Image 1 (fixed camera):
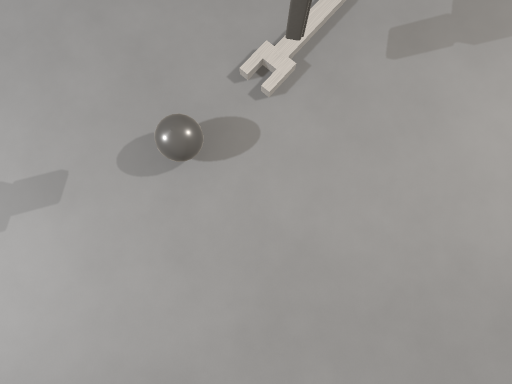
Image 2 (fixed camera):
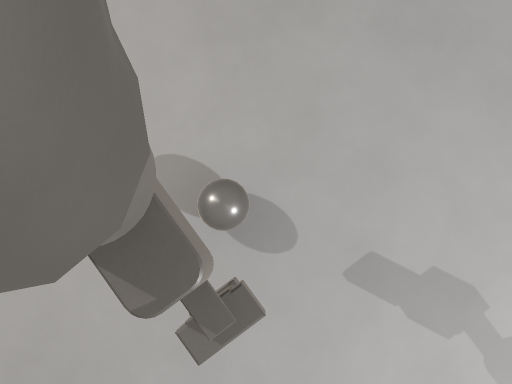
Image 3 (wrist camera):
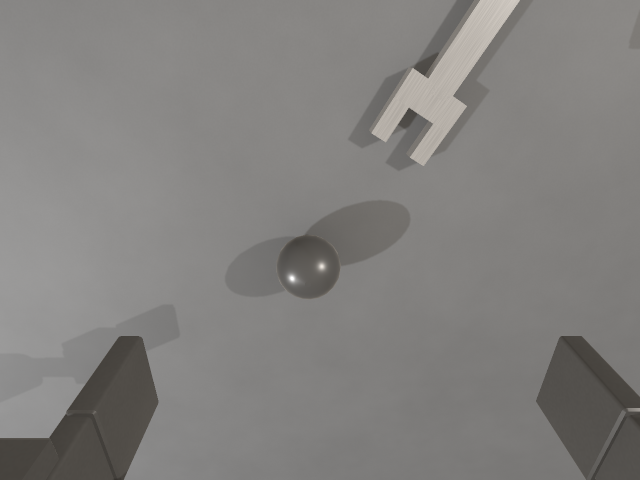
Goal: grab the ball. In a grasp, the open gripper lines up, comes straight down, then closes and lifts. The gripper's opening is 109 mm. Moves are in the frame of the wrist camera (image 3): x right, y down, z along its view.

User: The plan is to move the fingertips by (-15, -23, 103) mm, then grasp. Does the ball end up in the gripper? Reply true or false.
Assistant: true

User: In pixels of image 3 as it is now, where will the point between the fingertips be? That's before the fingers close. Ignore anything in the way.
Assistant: (308, 262)

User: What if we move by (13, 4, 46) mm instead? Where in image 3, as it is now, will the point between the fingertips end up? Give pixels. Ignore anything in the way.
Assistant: (374, 339)

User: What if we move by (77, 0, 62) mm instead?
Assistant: (512, 321)
